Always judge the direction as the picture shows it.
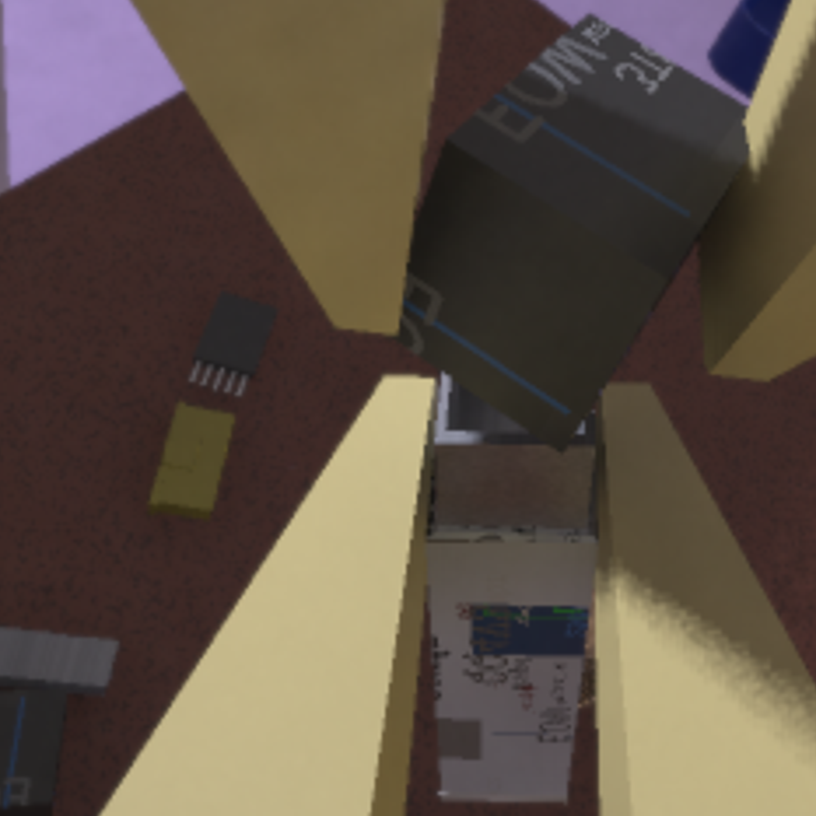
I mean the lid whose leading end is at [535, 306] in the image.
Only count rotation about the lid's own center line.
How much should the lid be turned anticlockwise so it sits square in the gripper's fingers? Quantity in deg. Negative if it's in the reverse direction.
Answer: 27

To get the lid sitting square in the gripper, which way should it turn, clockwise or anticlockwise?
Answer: anticlockwise
